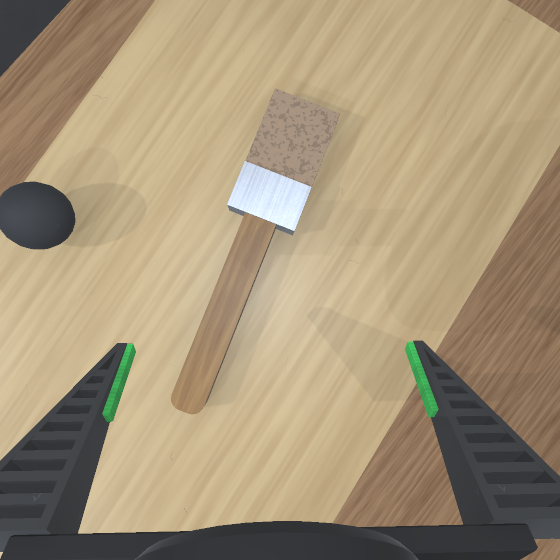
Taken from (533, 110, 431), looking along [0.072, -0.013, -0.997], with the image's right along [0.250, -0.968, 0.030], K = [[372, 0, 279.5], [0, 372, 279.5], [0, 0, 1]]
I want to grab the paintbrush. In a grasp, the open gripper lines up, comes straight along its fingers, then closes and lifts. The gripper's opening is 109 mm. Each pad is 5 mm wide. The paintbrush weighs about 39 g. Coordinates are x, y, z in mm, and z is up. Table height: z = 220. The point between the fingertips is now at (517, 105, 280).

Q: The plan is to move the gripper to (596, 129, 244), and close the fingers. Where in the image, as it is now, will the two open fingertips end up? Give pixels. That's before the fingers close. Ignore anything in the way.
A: (157, 175) and (370, 177)

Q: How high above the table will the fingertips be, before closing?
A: 24 mm

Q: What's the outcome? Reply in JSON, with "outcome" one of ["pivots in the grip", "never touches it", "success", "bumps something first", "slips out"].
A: {"outcome": "never touches it"}

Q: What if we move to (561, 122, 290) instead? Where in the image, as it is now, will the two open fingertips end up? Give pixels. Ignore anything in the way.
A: (111, 224) and (397, 224)

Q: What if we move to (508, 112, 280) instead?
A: (111, 363) and (383, 360)

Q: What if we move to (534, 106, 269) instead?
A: (151, 305) and (401, 304)

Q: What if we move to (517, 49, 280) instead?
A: (270, 381) and (536, 378)

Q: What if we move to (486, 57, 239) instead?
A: (239, 421) and (452, 418)

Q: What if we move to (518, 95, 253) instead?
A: (176, 343) and (405, 341)

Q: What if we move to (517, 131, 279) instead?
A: (71, 330) and (343, 328)
